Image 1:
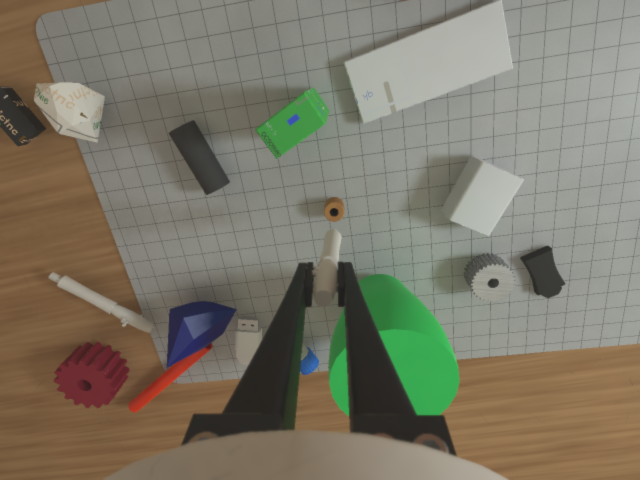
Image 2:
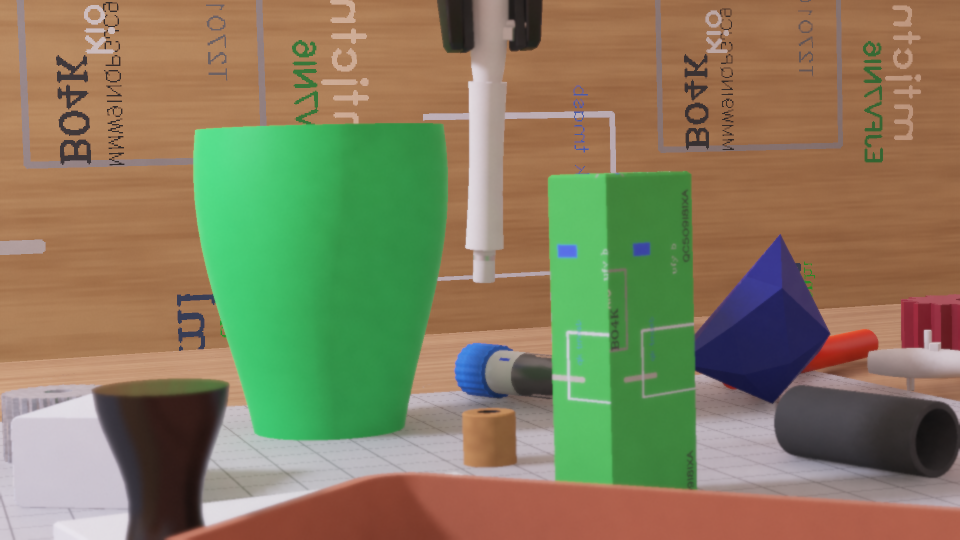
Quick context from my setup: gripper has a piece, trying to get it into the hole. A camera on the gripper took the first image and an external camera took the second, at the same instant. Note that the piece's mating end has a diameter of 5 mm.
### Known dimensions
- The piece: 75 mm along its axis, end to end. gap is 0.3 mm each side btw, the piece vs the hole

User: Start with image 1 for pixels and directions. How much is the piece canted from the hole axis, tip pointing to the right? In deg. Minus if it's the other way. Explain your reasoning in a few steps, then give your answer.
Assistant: Tip at (333, 233)
50 mm back along its center line: (327, 270)
If it were straight, that would be at (331, 278)
The difference has a component of 4.4 px to the left
At about 2.45 px/mm, that's 4.4 / 2.45 = 1.8 mm
Its back end leans asin(1.8 / 50) = 2° that way, so its tip points to the right
So: +2
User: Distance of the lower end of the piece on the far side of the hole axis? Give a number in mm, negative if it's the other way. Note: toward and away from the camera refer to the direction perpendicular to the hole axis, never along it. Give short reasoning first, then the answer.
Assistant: Image 1: tip at (333, 233), hole at (334, 212)
Image 2: tip at (483, 281), hole at (488, 411)
Let g be the gap along the axis, d the offset away from image 1's camera, and s the offset to the right in image 1
s ≈ 0.2 mm
In image 1 it looks 10.9 mm out along the axis: 0.32 g + 0.95 d = 10.9
In image 2 it looks 29.7 mm out along the axis: 0.99 g + 0.14 d - 0.02 s = 29.7
Solving: g = 29.8 mm, d = 1.4 mm
So: +1.4
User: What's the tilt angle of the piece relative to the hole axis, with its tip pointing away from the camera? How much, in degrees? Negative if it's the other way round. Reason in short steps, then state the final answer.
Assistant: If it were straight, the piece would be seen about 22° from end-on
It's seen about 18° from end-on
Its back end leans 22 - 18 = 4° nearer to the camera, so its tip points further from the camera
So: +4
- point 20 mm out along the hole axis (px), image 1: (333, 224)
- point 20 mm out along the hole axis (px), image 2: (486, 324)
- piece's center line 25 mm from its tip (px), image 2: (486, 172)
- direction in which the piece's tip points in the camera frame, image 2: [-0.02, 0.99, 0.13]
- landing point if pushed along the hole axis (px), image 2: (487, 410)
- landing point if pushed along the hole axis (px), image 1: (334, 214)
